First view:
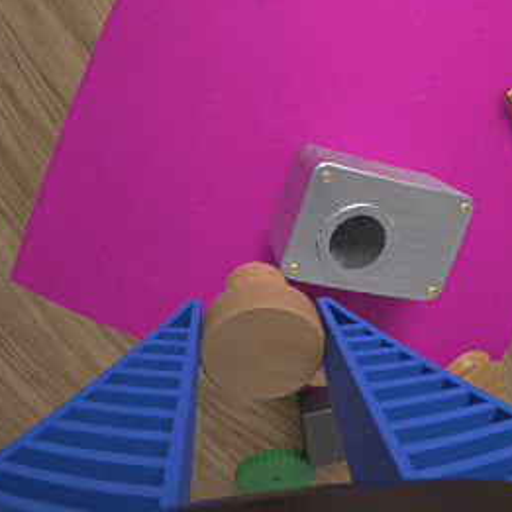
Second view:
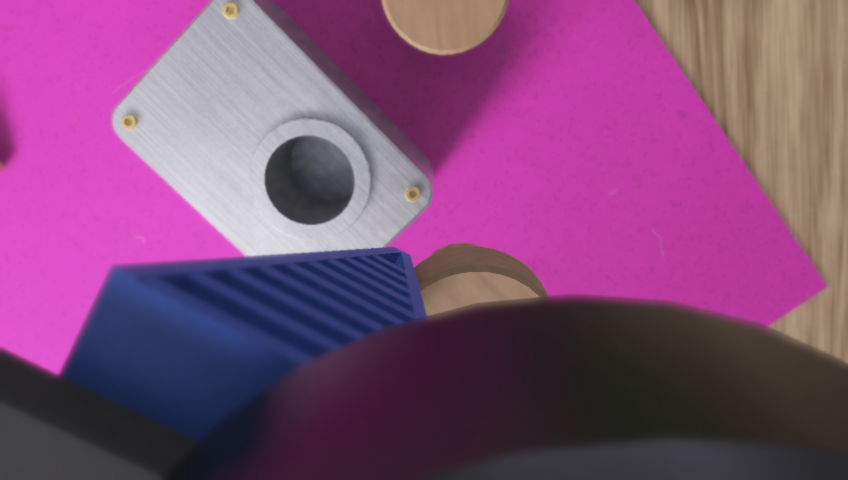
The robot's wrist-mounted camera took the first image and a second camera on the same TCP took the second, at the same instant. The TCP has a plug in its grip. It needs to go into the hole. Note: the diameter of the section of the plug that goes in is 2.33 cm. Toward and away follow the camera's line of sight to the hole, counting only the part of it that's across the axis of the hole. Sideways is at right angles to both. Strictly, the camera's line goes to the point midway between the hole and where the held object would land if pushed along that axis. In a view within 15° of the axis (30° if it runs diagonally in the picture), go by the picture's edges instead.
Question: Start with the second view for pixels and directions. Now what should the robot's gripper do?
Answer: Shift the plug 3.88 cm left and 1.93 cm toward the top of the picture. Then slide it straight in.
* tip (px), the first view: (255, 289)
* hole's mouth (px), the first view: (358, 242)
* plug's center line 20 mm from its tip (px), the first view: (259, 320)
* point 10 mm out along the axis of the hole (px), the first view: (365, 252)
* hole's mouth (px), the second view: (309, 180)
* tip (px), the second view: (461, 285)
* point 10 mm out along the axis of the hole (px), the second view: (302, 187)
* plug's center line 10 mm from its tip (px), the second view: (464, 300)
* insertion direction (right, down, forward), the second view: [0.02, -0.24, 0.97]
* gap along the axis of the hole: 2.97 cm
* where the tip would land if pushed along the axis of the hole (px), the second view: (457, 253)
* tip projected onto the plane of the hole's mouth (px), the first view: (247, 253)
